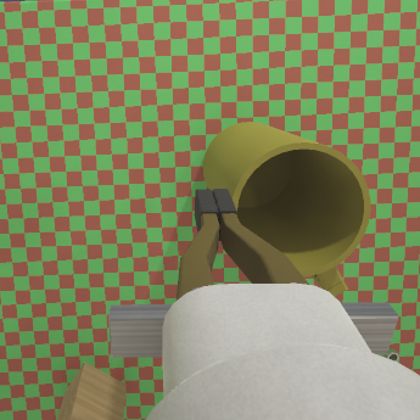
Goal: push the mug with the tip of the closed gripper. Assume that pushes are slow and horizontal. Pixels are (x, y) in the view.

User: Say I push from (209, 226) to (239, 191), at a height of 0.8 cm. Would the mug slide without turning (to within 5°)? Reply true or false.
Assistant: true
